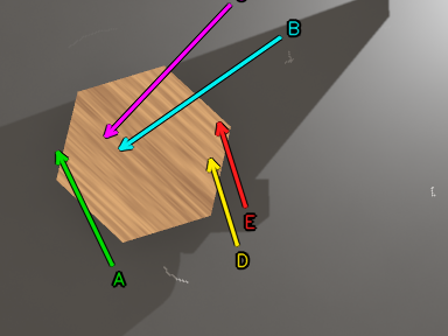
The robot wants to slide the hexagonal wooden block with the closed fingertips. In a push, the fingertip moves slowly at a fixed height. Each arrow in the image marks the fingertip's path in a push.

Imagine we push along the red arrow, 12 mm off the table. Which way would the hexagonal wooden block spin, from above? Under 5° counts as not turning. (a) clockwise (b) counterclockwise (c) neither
b

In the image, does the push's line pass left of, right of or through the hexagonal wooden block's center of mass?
Right of it

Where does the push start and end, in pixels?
From (245, 206) to (219, 123)
